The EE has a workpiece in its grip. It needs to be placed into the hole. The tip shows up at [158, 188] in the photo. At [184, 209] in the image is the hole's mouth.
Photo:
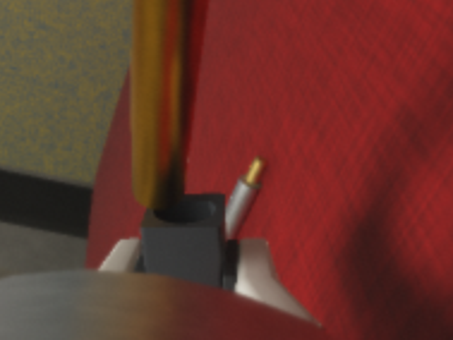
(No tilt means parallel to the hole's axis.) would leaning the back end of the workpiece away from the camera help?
yes

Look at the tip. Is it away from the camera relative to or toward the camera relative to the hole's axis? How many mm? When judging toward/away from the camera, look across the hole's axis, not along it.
Away, 4.5 mm

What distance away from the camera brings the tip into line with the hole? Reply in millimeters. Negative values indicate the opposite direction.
-4.5

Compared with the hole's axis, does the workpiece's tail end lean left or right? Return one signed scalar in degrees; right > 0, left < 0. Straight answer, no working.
5

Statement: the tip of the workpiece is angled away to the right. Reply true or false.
false
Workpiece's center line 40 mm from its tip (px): [168, 24]
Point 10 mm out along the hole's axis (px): [181, 158]
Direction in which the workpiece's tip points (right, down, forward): [-0.16, 0.43, 0.89]
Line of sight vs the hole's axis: 65 deg
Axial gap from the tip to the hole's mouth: 2.6 mm
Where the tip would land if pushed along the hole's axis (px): [159, 201]
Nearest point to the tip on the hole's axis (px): [183, 196]
